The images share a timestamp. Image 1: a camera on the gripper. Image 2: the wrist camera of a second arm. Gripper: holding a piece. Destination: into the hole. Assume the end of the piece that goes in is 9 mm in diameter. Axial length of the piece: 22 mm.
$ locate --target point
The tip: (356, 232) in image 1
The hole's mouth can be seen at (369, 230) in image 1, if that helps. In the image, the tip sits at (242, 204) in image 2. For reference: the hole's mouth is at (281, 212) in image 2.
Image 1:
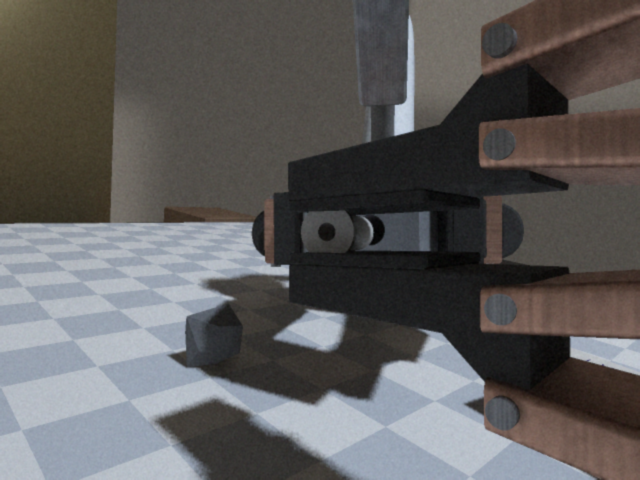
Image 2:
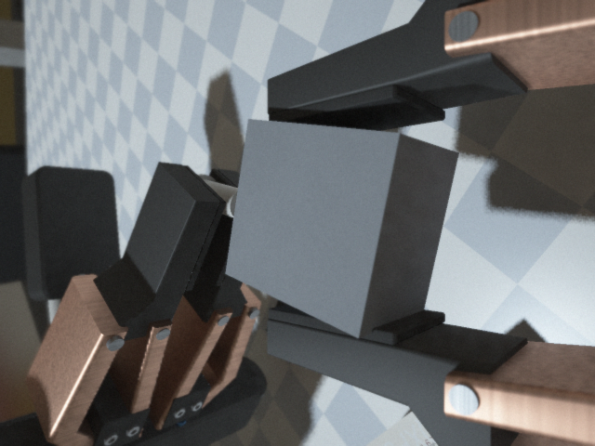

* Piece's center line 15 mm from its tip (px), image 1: (337, 232)
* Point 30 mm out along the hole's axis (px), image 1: (335, 228)
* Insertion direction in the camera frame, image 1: [0.37, -0.01, 0.93]
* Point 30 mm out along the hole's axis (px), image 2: (214, 193)
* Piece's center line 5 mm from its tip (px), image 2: (231, 201)
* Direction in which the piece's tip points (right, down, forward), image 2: [0.73, 0.22, -0.65]
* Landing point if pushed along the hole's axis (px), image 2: (283, 217)
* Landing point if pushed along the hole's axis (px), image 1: (373, 233)

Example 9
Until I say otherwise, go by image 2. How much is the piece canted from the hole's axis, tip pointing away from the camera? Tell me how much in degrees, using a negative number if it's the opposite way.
0

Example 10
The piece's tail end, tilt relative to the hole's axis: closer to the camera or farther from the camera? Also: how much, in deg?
0 deg

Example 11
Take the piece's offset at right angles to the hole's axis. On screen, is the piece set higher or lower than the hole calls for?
lower

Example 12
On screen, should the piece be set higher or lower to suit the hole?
higher

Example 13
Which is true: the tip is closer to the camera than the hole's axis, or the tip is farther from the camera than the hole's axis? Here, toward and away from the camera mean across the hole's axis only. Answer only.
Farther

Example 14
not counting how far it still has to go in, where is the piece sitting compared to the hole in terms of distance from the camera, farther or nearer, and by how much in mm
farther, 1.2 mm
